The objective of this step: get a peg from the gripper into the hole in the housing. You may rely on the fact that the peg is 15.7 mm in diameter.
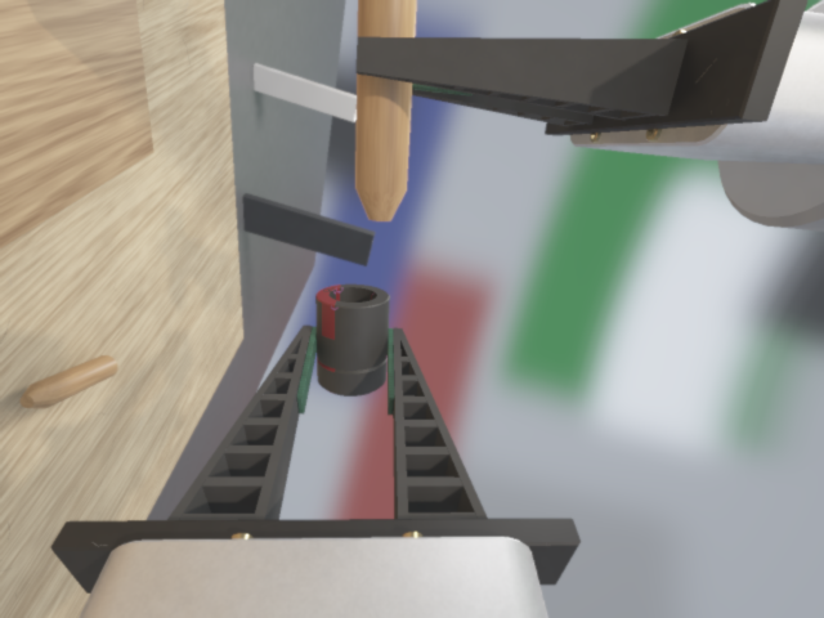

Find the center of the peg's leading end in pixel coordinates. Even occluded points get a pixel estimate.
(380, 219)
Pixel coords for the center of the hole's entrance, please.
(353, 294)
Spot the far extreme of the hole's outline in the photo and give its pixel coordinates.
(353, 287)
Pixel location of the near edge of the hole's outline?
(352, 302)
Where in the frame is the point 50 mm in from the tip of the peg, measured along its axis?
(386, 35)
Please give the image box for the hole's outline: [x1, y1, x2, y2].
[328, 287, 376, 302]
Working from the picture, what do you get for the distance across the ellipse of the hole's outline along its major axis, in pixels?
48 px
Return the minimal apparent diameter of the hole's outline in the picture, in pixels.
15 px
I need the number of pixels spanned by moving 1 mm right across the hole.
2.9
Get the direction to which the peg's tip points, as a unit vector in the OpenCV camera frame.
[-0.06, 0.94, 0.35]
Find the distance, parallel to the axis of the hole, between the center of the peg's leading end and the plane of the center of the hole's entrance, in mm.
26.9 mm
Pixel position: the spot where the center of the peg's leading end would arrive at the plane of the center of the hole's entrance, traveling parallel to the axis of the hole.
(377, 300)
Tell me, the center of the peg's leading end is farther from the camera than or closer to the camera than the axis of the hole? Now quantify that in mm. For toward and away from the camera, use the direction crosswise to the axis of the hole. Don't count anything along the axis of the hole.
closer, 5.6 mm
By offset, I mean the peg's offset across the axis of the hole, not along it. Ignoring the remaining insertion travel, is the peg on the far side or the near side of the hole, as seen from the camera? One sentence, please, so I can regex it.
It is on the near side.
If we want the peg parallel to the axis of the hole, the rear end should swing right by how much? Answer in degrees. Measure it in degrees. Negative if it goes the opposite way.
0.0
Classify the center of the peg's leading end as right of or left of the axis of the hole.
right
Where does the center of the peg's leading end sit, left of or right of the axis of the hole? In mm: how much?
right, 8.2 mm
